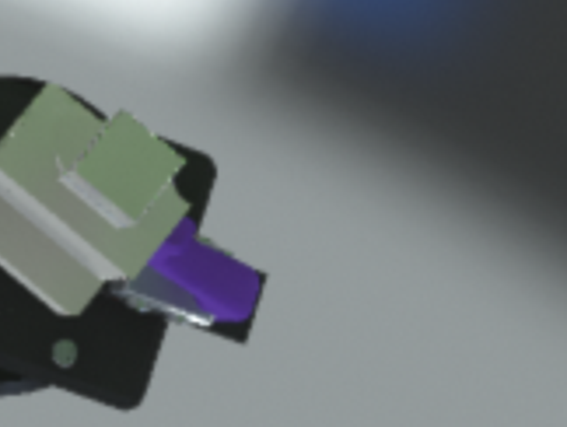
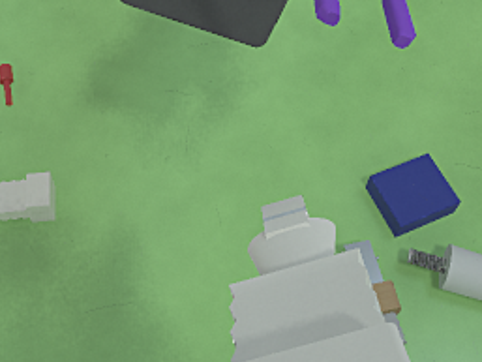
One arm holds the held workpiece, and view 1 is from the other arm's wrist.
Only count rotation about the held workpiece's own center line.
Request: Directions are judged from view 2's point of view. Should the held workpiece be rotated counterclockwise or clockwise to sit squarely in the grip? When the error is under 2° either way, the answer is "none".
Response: clockwise
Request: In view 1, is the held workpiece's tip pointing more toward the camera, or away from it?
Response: toward
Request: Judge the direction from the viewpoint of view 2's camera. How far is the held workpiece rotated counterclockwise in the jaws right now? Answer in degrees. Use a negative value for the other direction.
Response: 19
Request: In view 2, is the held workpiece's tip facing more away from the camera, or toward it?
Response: away
